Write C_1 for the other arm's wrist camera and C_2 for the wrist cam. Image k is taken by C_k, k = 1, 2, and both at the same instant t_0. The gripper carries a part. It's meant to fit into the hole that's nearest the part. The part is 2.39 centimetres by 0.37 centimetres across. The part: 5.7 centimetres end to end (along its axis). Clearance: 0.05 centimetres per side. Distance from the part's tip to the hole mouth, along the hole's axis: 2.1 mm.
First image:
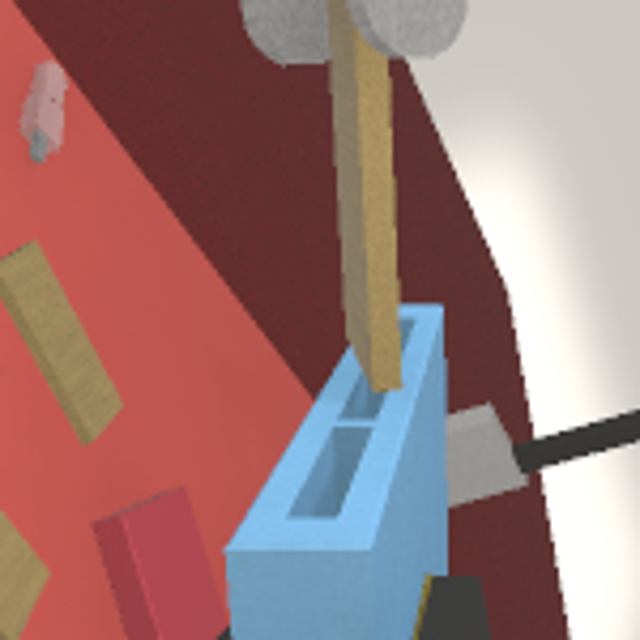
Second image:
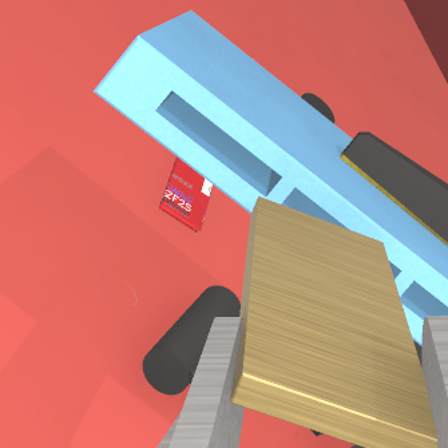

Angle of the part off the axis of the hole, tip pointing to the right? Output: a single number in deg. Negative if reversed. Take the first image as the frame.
+1
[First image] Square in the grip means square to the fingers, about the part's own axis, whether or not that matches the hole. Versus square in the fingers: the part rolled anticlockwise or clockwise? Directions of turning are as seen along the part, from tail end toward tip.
Clockwise
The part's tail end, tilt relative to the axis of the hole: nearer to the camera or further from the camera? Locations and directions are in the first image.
Nearer
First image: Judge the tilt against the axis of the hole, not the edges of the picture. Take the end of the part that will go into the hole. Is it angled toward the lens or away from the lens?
Away from the lens
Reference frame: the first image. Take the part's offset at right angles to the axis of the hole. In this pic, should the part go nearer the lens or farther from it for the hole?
Nearer
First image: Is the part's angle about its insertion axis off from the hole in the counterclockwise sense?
Yes.
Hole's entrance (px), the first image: (371, 388)
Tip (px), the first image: (372, 362)
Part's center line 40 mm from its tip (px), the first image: (356, 56)
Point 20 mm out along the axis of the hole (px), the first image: (365, 237)
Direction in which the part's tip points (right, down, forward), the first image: [0.01, 0.95, 0.31]
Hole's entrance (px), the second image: (340, 239)
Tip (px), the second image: (317, 228)
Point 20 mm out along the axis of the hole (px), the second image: (344, 284)
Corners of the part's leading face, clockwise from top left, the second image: (258, 195), (383, 241), (375, 259), (250, 214)
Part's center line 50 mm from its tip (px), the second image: (334, 388)
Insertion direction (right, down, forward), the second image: [-0.03, -0.12, 0.99]
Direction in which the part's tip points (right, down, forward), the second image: [-0.07, -0.16, 0.99]
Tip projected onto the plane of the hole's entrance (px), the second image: (317, 224)
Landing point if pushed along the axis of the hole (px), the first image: (372, 377)
